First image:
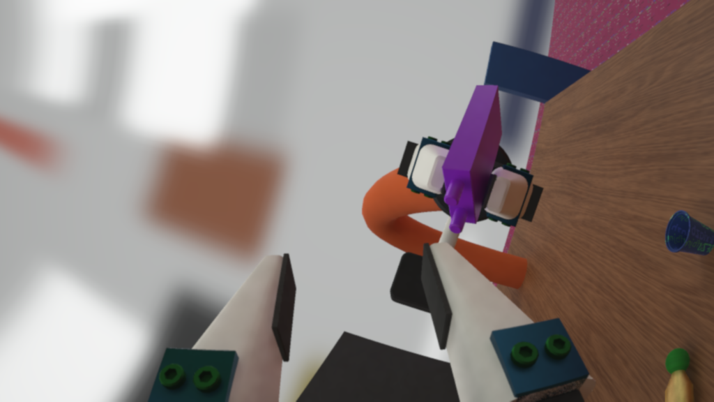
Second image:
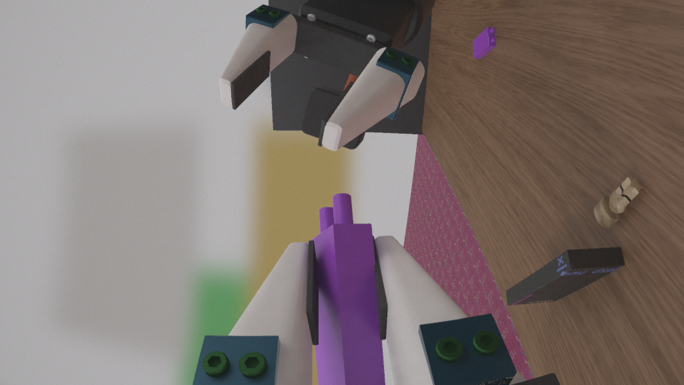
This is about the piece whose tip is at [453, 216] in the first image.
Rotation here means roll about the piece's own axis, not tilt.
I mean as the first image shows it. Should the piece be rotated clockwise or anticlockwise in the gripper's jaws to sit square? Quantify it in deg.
19 degrees clockwise
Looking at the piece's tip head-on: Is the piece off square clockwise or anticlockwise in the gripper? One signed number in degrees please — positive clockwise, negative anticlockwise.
-19
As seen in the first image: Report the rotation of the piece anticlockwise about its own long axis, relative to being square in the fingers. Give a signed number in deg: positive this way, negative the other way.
19
